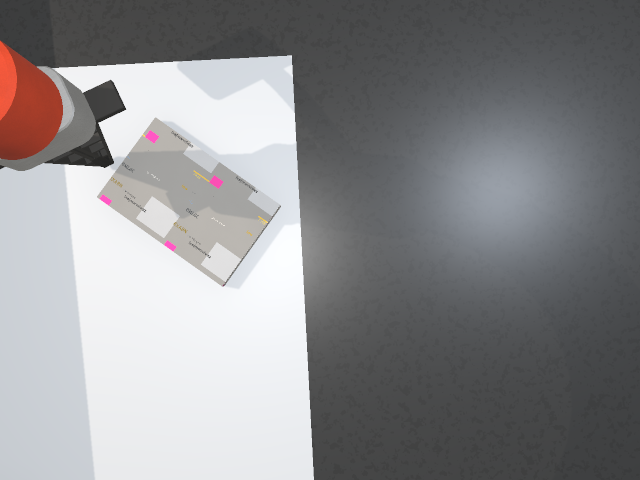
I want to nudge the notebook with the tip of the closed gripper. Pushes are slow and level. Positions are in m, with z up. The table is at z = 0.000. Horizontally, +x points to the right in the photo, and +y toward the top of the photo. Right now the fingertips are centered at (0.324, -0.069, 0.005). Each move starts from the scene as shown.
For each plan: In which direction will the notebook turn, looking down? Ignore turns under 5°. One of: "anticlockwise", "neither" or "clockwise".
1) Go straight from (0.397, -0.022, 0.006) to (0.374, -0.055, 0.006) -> anticlockwise
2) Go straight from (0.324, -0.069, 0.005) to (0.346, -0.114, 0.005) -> anticlockwise
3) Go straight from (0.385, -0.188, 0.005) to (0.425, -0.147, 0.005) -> anticlockwise
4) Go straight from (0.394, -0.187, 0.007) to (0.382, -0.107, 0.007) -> clockwise
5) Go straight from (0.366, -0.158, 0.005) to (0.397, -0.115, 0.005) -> neither
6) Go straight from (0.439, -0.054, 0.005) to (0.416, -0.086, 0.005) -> neither
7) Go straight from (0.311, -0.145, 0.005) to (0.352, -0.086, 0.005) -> clockwise
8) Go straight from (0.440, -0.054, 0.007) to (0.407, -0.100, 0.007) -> neither
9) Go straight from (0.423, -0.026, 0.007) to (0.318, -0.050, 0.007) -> anticlockwise
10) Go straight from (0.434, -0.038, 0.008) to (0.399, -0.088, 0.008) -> anticlockwise
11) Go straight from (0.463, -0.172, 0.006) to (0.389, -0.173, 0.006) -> clockwise
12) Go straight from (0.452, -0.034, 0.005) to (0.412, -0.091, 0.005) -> neither
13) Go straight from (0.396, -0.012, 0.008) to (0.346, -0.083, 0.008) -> anticlockwise
